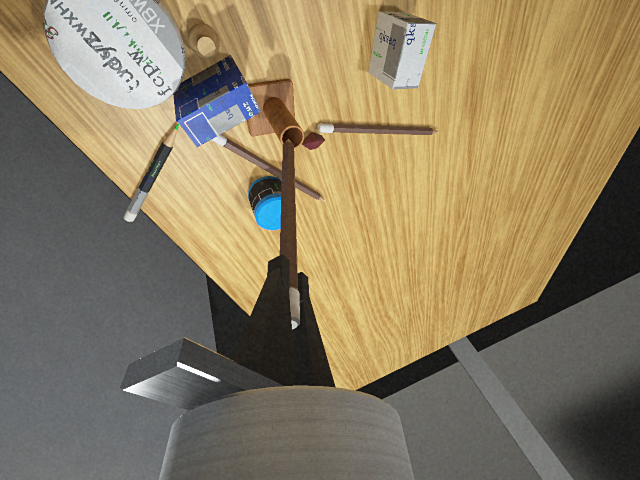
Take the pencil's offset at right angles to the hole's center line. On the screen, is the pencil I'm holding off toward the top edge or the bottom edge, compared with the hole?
top

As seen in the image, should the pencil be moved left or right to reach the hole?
Right

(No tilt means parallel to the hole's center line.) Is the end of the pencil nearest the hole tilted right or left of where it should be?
right

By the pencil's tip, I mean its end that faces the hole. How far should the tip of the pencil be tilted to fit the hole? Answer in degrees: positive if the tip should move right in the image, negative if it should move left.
-16°

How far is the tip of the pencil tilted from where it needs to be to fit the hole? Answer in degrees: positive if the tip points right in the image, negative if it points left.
+16°
